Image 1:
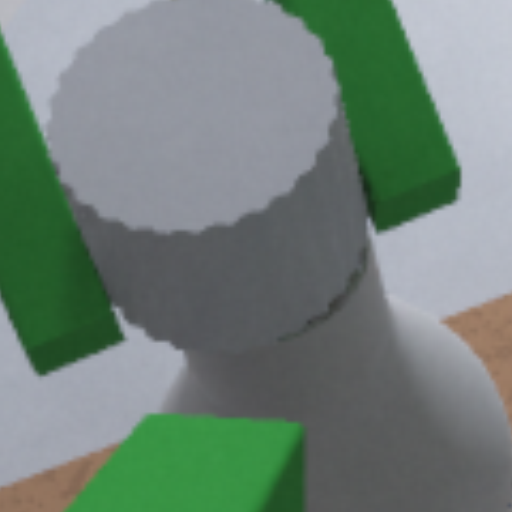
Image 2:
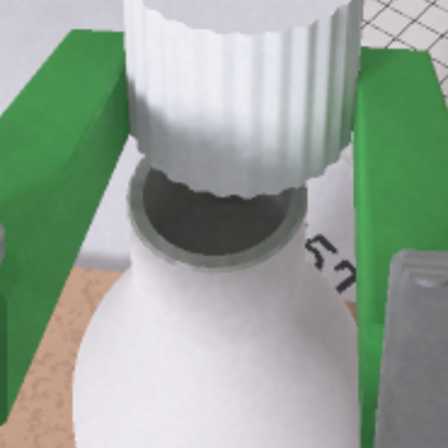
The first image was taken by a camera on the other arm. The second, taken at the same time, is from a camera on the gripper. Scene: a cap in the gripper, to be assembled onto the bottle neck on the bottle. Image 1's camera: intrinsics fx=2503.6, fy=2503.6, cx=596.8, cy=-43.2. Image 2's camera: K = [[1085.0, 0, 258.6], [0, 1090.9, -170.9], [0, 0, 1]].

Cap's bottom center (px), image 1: [232, 233]
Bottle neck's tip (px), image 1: [263, 253]
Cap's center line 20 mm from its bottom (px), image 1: [199, 130]
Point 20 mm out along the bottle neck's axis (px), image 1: [228, 142]
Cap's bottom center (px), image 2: [242, 112]
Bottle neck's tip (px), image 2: [217, 190]
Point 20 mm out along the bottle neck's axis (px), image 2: [214, 83]
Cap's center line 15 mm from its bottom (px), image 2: [243, 19]
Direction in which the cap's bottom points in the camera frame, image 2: [-0.02, 0.89, 0.46]
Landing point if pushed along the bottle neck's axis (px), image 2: [242, 167]
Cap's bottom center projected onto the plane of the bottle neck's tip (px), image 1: [251, 290]
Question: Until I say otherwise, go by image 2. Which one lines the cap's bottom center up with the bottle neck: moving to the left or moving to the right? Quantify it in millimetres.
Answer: Left, 3.5 mm
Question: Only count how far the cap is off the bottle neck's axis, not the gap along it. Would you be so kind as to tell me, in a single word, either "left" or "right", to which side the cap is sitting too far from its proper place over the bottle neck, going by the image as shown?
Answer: right
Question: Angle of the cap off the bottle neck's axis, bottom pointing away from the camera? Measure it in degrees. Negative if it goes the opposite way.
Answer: -5
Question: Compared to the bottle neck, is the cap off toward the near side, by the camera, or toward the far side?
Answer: Toward the far side, 3.9 mm.
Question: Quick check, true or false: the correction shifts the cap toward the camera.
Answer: True
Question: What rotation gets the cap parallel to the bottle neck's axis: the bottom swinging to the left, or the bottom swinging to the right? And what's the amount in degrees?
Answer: Right, 1 degree
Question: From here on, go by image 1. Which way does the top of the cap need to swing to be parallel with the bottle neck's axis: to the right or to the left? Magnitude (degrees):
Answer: 0 degrees
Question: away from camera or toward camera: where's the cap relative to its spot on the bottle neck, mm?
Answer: toward camera, 4.5 mm
